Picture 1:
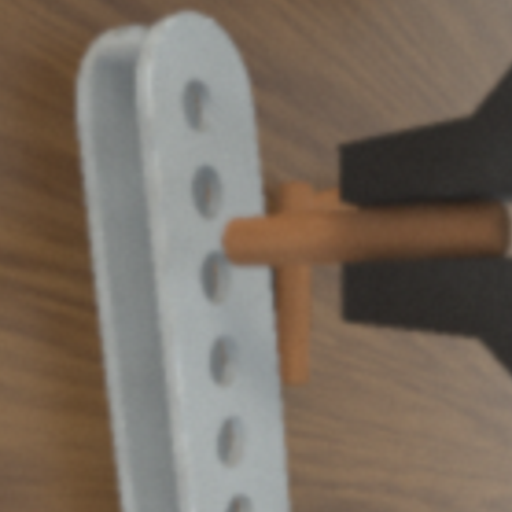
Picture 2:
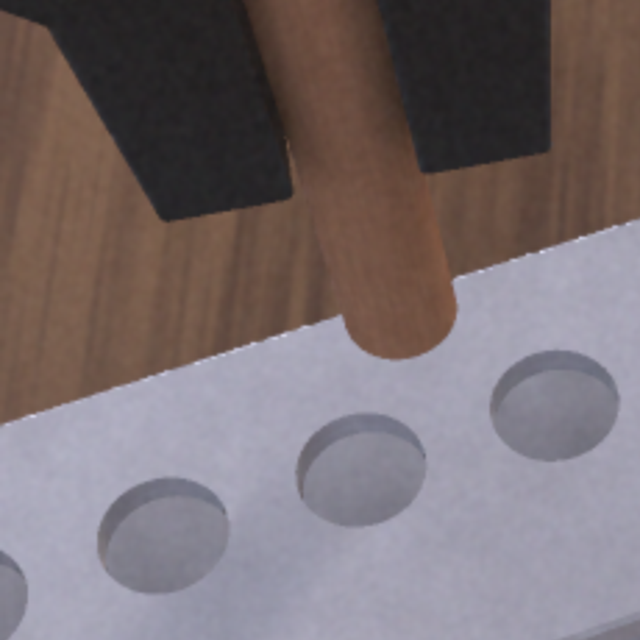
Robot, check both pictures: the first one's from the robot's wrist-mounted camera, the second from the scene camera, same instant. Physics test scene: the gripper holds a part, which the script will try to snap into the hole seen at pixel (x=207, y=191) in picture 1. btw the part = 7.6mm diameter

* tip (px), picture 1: (232, 242)
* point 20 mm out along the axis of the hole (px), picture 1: (317, 181)
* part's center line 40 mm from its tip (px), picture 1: (484, 230)
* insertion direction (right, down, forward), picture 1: [-0.78, 0.00, 0.62]
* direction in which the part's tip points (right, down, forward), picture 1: [-0.77, 0.00, 0.64]
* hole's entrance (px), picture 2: (554, 405)
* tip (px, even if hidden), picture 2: (402, 319)
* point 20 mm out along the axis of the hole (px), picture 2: (521, 245)
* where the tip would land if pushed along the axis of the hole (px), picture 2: (418, 375)
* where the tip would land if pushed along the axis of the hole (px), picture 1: (192, 245)
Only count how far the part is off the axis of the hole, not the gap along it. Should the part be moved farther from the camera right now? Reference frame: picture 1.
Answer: Yes
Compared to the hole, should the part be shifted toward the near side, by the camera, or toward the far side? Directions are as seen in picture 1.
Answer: Toward the far side, 5.4 mm.
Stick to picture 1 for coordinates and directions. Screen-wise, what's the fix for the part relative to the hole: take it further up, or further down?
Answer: Take it further up on the screen.
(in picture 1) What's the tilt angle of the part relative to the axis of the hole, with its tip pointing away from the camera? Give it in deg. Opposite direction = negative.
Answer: 1
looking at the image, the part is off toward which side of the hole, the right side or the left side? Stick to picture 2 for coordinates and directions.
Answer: the left side
